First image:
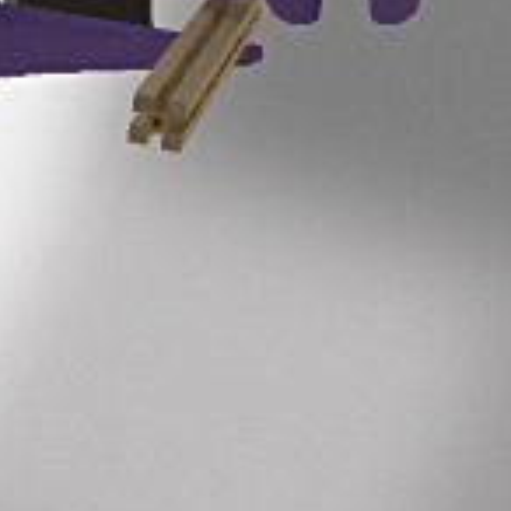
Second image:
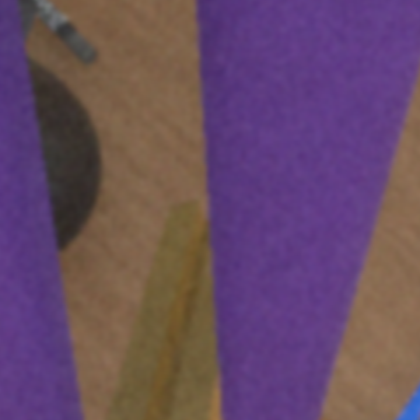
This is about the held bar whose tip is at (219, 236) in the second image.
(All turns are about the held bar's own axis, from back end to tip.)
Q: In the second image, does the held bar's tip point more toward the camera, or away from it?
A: Away

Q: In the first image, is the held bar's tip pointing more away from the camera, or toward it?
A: Toward

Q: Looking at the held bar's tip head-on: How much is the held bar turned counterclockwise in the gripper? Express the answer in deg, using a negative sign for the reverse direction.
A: -12.4
